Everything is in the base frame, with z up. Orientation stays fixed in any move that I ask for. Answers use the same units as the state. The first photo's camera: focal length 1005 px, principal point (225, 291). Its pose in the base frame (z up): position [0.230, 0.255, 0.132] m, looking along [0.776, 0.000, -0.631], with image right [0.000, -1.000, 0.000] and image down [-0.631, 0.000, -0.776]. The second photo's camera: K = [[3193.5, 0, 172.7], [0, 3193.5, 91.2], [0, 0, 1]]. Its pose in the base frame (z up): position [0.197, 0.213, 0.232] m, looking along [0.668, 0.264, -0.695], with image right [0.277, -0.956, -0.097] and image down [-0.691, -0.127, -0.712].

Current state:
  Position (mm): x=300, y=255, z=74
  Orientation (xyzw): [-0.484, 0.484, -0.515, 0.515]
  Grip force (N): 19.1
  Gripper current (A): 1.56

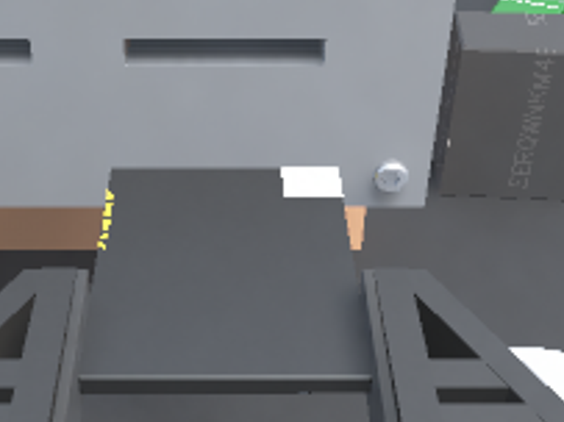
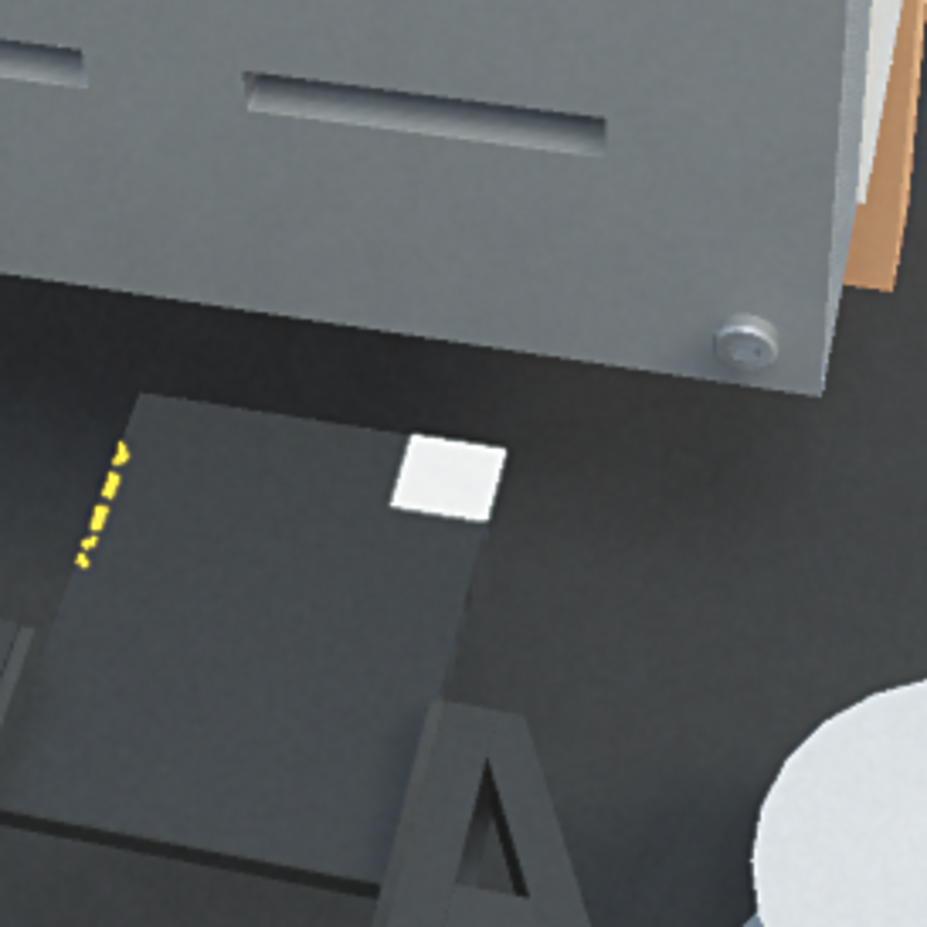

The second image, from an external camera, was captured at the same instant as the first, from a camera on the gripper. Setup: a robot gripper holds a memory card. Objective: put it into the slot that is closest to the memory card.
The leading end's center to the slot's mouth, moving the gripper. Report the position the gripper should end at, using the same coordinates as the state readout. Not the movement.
x=329, y=255, z=74
